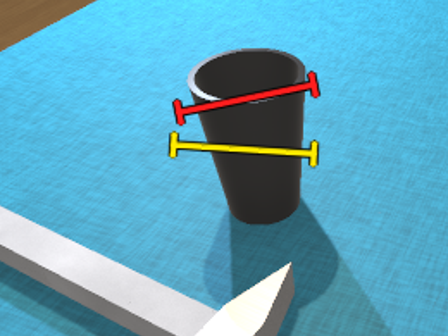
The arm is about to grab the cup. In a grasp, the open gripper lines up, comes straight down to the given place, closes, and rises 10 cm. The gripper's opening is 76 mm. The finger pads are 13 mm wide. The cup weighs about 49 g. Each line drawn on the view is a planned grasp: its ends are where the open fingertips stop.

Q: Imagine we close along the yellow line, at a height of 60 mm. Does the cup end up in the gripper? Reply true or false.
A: false
